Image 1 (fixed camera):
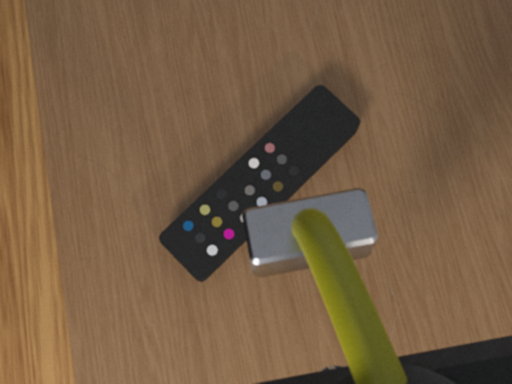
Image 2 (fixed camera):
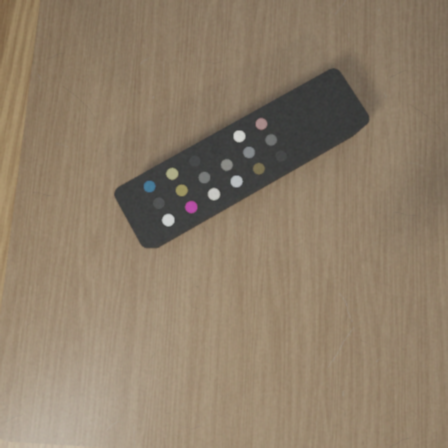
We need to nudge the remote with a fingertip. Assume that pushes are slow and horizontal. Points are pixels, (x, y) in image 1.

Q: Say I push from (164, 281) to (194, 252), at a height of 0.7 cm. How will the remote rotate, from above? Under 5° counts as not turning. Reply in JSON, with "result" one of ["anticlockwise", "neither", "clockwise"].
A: {"result": "neither"}
